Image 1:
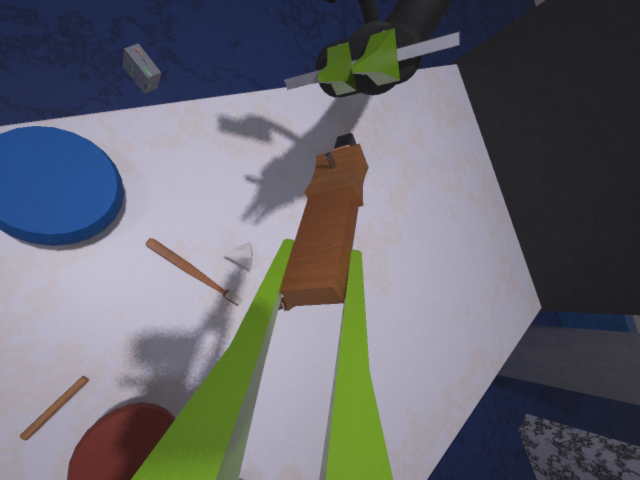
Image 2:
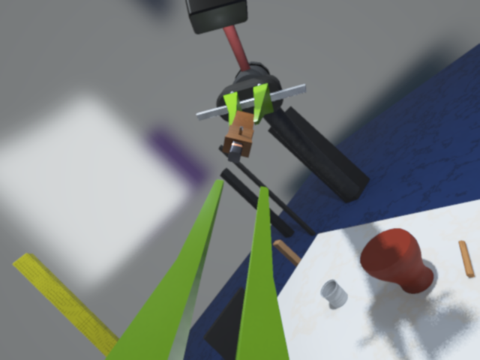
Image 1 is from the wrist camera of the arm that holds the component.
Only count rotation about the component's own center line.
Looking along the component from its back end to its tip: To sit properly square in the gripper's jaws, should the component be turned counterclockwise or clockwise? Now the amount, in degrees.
clockwise, 27 degrees
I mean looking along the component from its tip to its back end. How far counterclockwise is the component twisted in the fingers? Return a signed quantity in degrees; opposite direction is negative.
-27
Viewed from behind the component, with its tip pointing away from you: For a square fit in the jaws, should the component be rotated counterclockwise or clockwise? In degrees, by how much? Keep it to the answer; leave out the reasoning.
clockwise, 27 degrees
